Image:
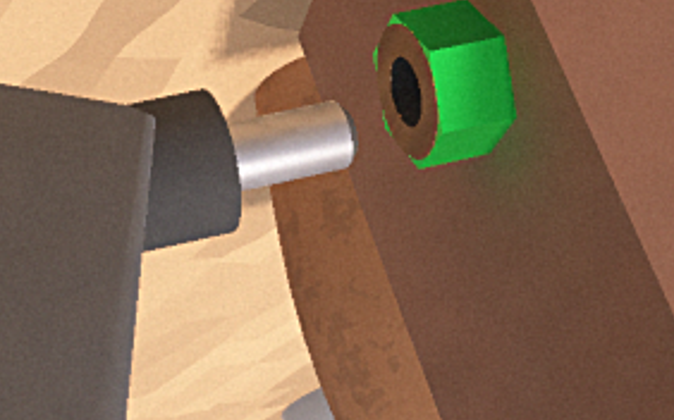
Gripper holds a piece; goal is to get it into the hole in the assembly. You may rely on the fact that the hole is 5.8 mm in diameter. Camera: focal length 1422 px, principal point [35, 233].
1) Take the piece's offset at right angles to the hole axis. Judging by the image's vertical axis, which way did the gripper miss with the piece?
Down
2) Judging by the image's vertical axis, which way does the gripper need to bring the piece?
Up
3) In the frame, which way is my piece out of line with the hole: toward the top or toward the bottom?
bottom
